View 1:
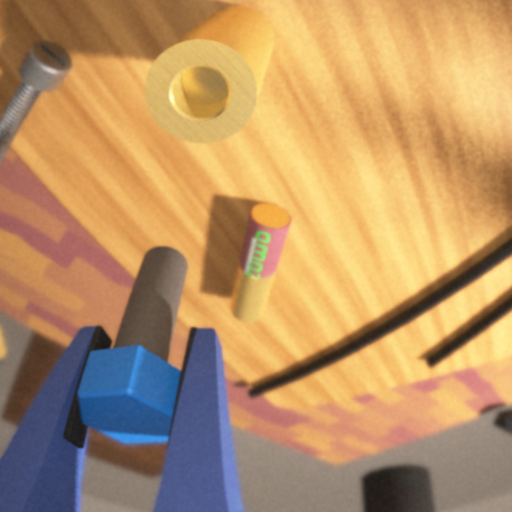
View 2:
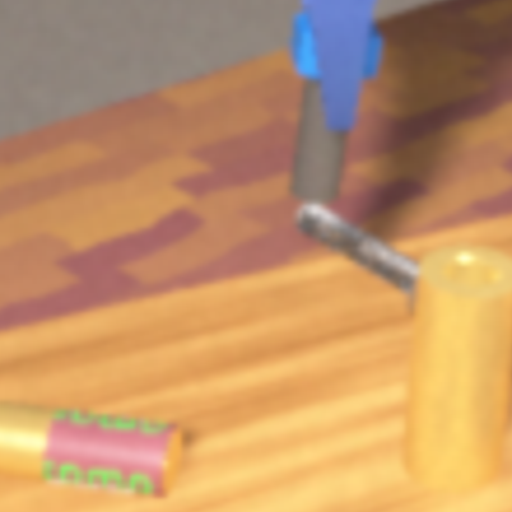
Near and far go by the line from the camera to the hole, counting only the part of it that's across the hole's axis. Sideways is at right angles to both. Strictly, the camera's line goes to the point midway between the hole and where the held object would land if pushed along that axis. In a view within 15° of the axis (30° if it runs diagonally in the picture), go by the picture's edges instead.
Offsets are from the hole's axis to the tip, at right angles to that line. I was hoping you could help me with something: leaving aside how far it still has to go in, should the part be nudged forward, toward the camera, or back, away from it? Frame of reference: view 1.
forward

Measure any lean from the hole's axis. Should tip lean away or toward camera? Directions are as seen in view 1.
toward

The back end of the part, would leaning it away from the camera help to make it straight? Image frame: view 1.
Yes
